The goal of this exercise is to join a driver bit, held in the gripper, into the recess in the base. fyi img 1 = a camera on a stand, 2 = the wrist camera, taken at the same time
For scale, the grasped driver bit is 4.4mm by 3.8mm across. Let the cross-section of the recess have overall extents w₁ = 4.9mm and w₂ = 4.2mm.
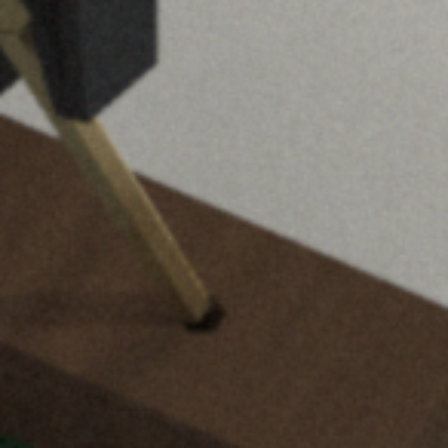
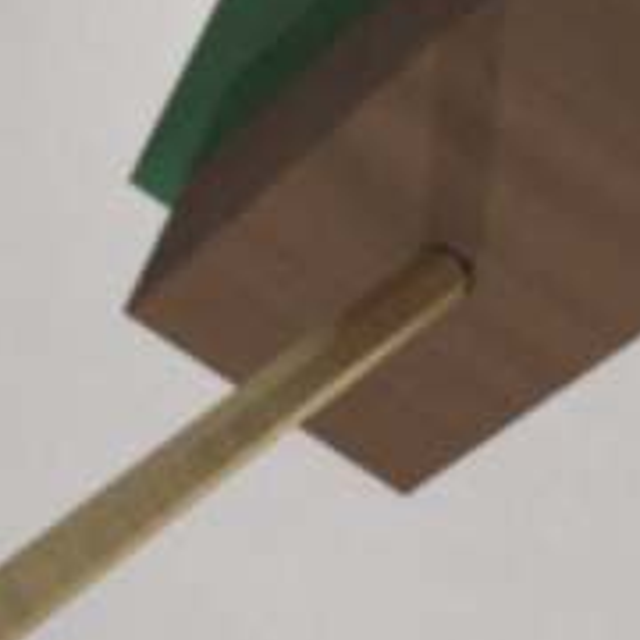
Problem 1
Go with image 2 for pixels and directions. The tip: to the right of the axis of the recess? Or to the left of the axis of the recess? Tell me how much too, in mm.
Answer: Right, 0.2 mm
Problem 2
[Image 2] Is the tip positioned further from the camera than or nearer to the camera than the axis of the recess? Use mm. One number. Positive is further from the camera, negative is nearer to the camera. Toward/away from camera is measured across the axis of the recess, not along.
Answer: -1.0
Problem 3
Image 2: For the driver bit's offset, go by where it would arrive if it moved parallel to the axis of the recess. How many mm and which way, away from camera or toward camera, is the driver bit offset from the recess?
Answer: 1.0 mm toward the camera.
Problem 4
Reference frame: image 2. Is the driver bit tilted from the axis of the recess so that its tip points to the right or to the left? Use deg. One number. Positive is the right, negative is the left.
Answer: 22
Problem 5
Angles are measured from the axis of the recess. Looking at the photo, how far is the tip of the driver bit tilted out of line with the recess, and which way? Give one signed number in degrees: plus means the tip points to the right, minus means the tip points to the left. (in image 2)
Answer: 22°
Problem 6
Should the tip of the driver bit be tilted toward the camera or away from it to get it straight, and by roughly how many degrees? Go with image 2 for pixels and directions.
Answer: Toward the camera, 13°
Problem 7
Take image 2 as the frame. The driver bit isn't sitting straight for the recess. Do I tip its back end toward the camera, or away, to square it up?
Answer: Away
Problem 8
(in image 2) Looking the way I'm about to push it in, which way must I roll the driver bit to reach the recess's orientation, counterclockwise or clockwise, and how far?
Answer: Counterclockwise, 11°.
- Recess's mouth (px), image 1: (199, 313)
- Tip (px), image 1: (190, 305)
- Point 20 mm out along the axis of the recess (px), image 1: (210, 187)
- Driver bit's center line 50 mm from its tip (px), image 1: (83, 134)
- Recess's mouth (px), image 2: (442, 269)
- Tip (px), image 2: (443, 272)
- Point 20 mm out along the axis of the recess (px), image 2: (361, 486)
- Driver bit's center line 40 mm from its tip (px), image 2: (88, 542)
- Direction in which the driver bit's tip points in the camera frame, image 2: [0.56, -0.34, 0.75]
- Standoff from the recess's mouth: 1.0 mm
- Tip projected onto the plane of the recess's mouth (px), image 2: (447, 262)
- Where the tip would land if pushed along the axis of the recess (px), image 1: (189, 310)
